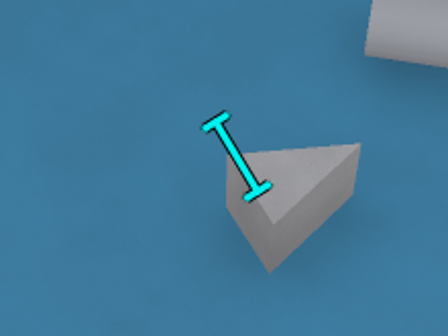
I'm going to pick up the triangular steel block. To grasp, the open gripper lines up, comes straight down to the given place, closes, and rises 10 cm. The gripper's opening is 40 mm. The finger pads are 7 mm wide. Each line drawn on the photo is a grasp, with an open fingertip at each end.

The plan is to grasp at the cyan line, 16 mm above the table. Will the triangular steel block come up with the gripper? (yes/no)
no
